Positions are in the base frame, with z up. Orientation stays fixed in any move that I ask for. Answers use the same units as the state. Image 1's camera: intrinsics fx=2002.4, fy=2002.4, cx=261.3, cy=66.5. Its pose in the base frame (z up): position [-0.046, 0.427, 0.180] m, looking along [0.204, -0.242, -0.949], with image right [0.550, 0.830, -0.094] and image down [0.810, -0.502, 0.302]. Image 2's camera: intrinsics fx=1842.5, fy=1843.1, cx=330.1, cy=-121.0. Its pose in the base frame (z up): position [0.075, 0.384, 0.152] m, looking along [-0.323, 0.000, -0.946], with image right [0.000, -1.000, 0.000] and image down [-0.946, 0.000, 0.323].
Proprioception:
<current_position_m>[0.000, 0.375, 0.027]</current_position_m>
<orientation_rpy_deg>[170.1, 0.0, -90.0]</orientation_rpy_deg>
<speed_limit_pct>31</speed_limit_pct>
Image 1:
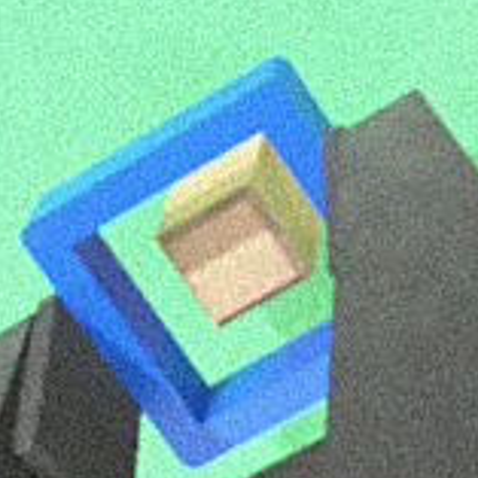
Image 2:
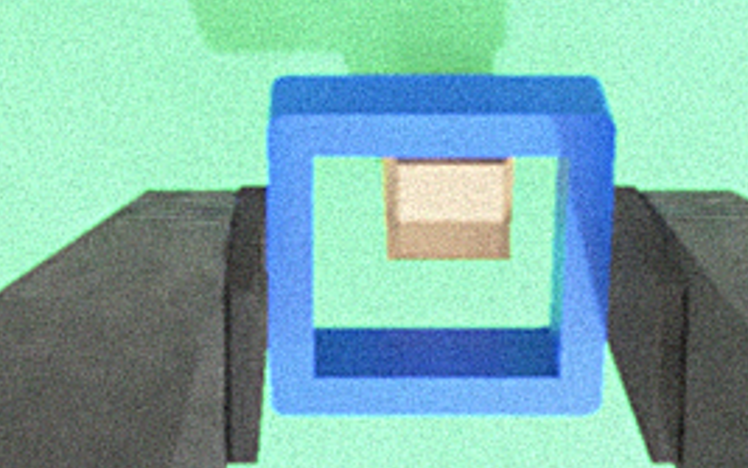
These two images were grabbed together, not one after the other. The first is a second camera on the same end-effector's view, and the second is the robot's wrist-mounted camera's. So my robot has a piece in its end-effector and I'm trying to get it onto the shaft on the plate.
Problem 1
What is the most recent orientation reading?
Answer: [170.1, 0.0, -90.0]

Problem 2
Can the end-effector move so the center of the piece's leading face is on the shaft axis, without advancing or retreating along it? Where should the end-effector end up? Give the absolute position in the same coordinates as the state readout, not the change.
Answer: [0.001, 0.374, 0.027]
